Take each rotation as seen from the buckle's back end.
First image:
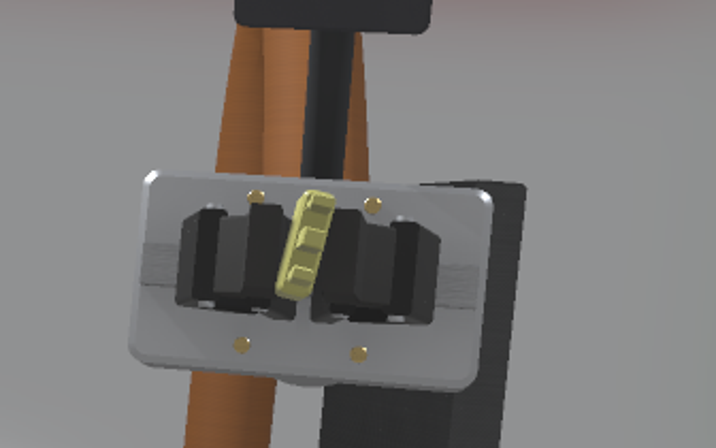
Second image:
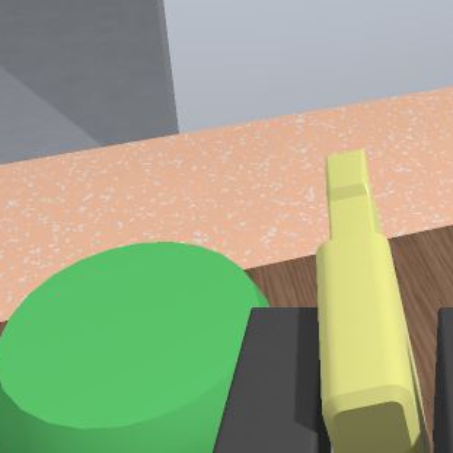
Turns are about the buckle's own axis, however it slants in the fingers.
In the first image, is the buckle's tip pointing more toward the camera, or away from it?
toward
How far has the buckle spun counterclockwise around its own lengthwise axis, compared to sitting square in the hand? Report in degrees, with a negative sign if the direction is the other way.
10
